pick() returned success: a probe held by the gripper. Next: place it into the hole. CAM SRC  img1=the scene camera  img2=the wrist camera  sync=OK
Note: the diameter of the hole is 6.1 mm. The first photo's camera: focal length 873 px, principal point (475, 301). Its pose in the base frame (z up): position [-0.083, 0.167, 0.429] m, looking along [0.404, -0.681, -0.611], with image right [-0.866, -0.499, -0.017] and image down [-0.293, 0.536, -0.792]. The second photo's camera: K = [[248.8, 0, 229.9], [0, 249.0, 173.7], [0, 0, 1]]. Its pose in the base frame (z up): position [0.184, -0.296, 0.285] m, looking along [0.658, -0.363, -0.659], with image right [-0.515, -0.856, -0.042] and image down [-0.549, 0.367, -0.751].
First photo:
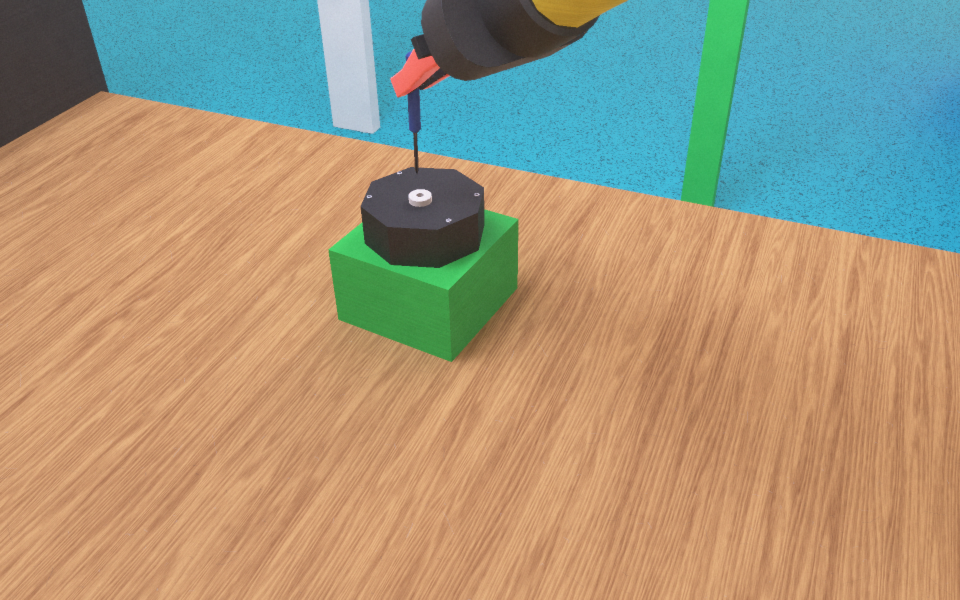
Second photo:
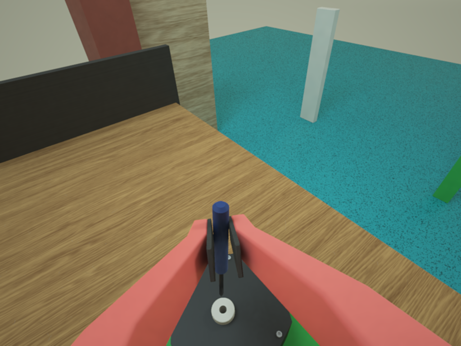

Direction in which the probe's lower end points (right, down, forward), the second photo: [-0.02, 0.80, 0.60]
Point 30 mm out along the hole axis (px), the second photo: (220, 292)
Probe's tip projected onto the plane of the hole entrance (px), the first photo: (418, 193)
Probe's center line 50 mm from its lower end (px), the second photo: (221, 256)
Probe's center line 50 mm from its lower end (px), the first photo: (414, 112)
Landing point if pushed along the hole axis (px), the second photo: (222, 305)
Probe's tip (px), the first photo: (416, 174)
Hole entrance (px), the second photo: (222, 309)
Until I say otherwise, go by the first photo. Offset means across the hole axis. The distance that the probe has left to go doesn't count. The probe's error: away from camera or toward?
Away from the camera.
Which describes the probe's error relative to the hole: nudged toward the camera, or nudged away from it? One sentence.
It's nudged away from the camera.
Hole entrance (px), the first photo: (420, 195)
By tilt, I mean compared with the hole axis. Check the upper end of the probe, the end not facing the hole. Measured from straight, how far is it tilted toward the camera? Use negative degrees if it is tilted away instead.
-6°
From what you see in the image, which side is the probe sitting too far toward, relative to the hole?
The left
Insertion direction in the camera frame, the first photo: [0.02, 0.79, 0.61]
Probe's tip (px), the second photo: (221, 296)
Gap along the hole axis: 17 mm
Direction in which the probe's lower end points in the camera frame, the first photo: [0.00, 0.85, 0.53]
